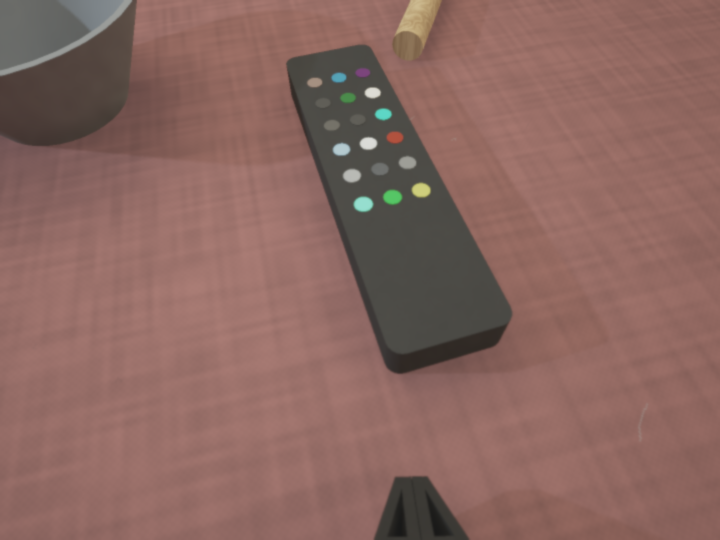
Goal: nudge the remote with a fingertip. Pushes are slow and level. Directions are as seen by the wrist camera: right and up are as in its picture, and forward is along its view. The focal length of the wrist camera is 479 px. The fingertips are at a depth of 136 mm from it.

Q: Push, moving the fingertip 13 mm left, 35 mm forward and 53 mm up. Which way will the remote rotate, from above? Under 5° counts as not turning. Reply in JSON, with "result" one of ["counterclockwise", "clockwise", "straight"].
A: {"result": "straight"}
